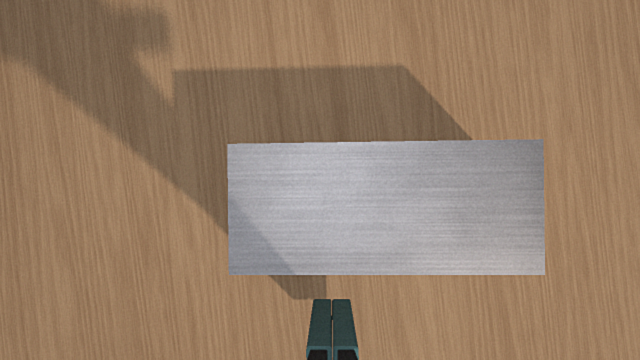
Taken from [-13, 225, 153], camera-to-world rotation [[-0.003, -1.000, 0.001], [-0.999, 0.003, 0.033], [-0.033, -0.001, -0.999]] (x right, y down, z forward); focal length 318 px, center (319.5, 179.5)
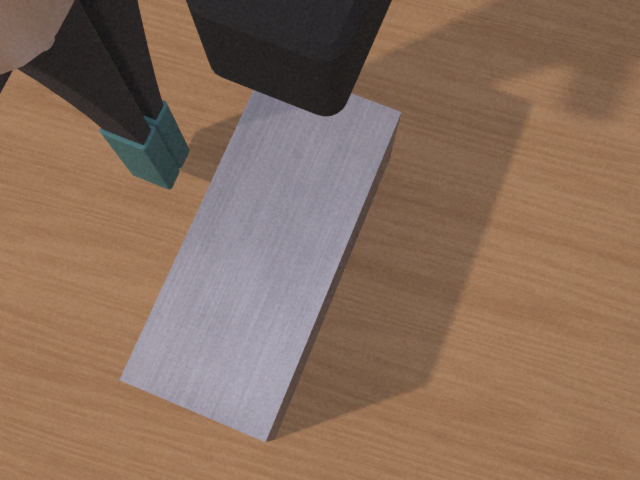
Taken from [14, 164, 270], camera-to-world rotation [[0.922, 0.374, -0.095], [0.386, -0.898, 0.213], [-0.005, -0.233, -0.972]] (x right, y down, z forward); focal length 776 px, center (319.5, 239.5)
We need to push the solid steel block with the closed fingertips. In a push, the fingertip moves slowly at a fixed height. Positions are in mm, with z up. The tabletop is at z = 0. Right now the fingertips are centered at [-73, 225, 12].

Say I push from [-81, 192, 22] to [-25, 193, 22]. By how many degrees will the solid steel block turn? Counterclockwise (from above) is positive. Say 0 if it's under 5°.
19
